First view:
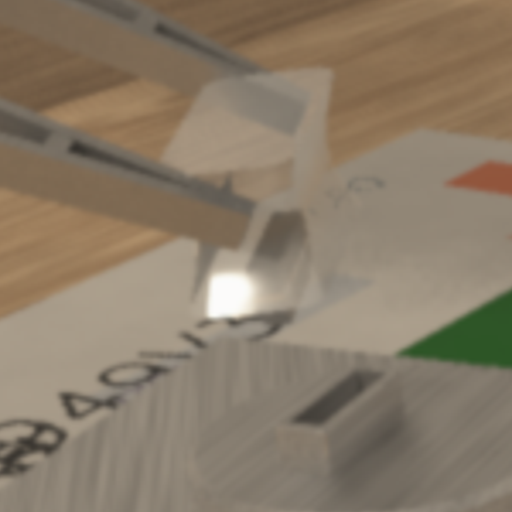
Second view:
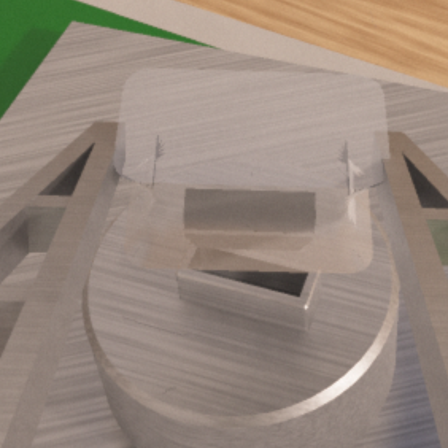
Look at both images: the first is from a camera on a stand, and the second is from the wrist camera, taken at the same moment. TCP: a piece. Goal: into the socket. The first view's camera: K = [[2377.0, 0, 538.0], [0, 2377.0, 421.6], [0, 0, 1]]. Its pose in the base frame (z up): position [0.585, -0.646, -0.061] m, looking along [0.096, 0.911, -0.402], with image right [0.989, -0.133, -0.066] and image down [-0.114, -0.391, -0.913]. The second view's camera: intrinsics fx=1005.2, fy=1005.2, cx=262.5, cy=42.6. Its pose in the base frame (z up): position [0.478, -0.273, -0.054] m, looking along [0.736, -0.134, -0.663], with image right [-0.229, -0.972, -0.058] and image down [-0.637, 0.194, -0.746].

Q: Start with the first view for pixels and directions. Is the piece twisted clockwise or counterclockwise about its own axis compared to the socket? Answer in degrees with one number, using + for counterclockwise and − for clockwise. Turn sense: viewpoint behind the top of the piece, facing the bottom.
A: 18.4

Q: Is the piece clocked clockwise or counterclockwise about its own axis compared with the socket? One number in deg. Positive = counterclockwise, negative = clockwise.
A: 18.4

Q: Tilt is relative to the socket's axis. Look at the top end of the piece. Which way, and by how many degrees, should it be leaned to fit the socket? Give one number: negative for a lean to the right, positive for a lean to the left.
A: -5.9°

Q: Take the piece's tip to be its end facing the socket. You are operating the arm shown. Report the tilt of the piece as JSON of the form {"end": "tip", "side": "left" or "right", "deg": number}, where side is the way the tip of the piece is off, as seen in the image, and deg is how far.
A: {"end": "tip", "side": "right", "deg": 5.9}

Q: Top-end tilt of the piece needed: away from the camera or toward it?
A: The top end needs tilting 4.0° away from the camera.

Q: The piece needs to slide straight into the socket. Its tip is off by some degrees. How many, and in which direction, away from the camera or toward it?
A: 4.0 degrees, away from the camera.
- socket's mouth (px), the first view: (339, 396)
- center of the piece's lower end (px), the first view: (289, 301)
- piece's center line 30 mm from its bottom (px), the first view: (248, 127)
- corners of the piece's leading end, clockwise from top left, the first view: (287, 278), (310, 276), (291, 324), (266, 326)
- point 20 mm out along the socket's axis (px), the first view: (326, 281)
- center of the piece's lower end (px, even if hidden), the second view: (248, 239)
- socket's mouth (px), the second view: (247, 270)
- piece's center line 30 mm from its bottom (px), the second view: (253, 130)
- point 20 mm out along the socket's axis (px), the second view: (239, 202)
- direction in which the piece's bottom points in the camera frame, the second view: [-0.03, 0.69, 0.73]
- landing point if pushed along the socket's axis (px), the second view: (254, 297)
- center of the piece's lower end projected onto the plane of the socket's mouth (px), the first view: (300, 401)

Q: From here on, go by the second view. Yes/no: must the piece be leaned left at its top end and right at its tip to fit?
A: yes

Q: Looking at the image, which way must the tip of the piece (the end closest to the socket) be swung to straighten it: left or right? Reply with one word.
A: right
